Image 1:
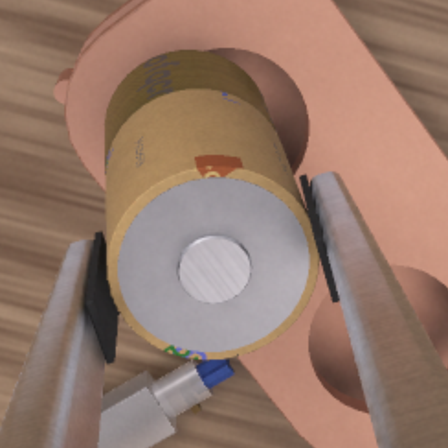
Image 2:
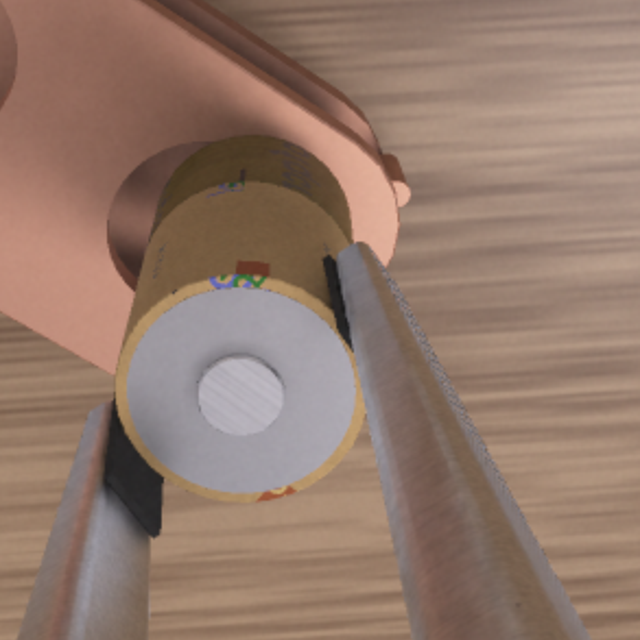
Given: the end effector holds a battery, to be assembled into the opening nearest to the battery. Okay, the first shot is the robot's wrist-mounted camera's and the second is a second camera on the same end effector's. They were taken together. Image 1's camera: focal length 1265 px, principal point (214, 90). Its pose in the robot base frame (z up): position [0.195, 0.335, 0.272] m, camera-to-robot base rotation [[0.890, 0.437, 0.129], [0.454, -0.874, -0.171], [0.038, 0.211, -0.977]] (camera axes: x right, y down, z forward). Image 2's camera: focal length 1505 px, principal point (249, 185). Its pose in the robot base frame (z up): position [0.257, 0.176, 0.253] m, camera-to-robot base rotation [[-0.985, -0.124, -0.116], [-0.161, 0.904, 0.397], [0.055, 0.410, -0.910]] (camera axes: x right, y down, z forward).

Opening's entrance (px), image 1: (226, 130)
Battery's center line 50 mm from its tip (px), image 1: (208, 236)
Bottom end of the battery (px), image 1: (186, 128)
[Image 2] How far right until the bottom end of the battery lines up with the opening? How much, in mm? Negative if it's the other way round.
-8.0
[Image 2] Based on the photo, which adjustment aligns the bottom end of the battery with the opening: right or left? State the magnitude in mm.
Left, 8.0 mm
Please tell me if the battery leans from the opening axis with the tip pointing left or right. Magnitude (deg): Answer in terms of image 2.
Right, 4.3 deg
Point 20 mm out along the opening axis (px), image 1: (231, 156)
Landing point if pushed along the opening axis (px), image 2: (252, 222)
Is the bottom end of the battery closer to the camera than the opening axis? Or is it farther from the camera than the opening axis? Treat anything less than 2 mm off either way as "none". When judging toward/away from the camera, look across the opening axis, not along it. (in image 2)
none
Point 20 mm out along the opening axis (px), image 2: (209, 287)
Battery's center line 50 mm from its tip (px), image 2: (243, 356)
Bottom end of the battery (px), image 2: (253, 227)
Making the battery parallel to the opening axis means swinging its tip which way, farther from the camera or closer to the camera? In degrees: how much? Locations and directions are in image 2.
Closer, 5.7 deg
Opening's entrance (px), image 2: (206, 232)
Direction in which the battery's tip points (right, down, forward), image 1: [-0.09, -0.32, 0.94]
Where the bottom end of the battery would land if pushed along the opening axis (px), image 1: (186, 126)
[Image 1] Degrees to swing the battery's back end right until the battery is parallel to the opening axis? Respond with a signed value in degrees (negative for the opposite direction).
-3.0
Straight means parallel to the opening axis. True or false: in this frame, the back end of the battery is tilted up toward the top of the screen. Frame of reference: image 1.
False
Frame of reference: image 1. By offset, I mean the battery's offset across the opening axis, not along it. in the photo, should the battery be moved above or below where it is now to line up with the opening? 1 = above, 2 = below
2
